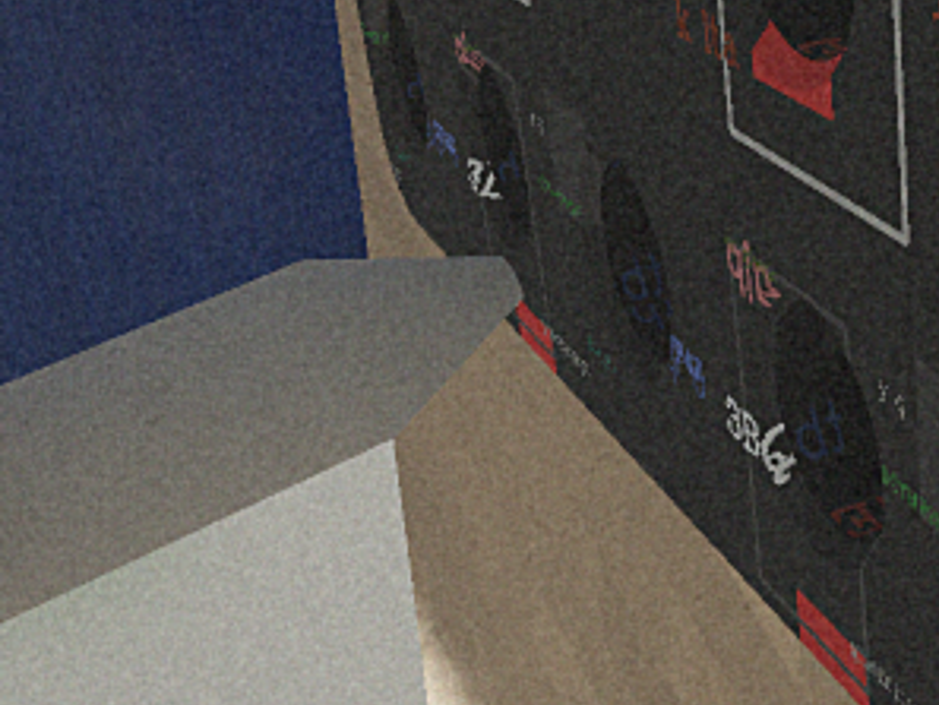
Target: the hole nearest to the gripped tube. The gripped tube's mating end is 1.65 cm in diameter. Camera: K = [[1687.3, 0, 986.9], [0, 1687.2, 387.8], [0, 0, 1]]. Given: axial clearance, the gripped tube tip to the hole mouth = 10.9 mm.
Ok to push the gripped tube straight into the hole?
No. Swing the gripped tube's tail end 10.7 degrees toward the top of the picture and 2.2 degrees to the near side, pivoting on its tip. Move the gripped tube 1.2 mm toward the bottom of the picture and 3.1 mm to the far side. Then slide it straight in.
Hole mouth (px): x=622, y=265
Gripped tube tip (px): x=511, y=277
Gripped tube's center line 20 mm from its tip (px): x=288, y=376
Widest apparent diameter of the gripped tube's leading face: 48 px
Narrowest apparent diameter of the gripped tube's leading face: 10 px
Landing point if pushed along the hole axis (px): x=629, y=250
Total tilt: 10.9 degrees
